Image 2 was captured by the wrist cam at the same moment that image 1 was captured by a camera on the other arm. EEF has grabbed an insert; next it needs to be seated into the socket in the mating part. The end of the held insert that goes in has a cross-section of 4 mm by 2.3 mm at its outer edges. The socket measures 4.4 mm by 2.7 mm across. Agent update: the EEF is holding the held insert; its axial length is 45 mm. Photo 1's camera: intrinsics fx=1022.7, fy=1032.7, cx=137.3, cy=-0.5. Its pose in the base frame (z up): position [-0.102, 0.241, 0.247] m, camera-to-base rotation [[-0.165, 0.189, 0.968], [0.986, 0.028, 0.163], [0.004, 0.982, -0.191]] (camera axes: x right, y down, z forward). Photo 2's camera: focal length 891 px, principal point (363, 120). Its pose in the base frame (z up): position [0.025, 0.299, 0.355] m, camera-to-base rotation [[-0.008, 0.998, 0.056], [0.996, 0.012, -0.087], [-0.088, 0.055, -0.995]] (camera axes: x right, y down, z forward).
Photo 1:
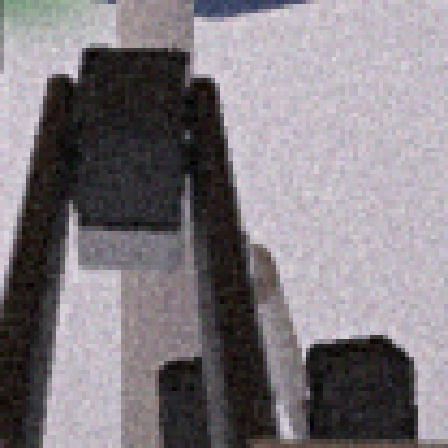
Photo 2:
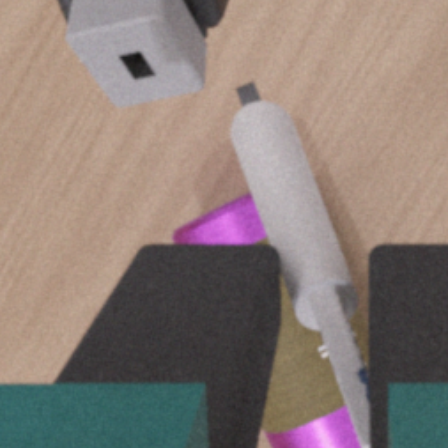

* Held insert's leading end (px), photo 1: (239, 243)
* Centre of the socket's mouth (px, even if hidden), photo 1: (132, 225)
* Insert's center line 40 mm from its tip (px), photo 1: (299, 414)
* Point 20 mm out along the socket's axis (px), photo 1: (134, 322)
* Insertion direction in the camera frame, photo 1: [-0.01, -0.79, -0.62]
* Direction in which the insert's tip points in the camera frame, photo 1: [-0.28, -0.77, -0.57]
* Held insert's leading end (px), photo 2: (249, 95)
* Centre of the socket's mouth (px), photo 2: (137, 65)
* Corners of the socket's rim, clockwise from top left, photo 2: (118, 56), (140, 51), (155, 75), (134, 79)
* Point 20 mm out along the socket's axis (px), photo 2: (120, 204)
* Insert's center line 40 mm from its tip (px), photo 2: (361, 397)
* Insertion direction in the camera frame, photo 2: [-0.06, -0.78, 0.62]
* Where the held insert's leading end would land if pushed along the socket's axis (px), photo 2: (250, 58)
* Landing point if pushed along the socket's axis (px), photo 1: (241, 212)

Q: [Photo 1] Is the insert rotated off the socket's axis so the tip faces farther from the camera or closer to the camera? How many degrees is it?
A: Farther, 0.6°

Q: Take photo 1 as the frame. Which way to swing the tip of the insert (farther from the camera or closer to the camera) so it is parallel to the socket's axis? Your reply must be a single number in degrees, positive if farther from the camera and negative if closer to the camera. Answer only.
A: -0.6

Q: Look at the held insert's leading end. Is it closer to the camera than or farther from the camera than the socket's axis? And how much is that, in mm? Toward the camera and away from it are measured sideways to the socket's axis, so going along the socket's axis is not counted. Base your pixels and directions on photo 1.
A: Farther, 2.8 mm

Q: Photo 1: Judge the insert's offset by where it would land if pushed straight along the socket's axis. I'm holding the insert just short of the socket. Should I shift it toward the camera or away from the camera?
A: I should shift it toward the camera.

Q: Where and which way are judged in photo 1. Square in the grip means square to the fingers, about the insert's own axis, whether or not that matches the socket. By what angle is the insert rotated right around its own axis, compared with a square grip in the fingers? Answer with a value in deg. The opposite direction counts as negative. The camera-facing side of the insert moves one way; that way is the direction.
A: -11.3

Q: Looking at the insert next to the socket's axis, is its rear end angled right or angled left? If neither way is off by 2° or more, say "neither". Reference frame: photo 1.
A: Right

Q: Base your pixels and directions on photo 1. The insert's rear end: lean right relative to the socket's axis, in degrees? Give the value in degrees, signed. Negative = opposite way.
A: +16.2

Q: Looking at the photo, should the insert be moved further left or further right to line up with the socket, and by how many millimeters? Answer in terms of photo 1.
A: Further left, 13.4 mm

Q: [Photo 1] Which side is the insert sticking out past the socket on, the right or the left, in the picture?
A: right

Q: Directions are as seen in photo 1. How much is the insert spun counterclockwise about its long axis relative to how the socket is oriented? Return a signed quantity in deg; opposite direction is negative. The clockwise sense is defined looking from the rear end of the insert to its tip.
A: -3.2

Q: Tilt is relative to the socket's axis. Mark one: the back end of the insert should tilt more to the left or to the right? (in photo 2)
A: left

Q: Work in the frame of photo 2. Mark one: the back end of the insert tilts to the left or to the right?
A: right
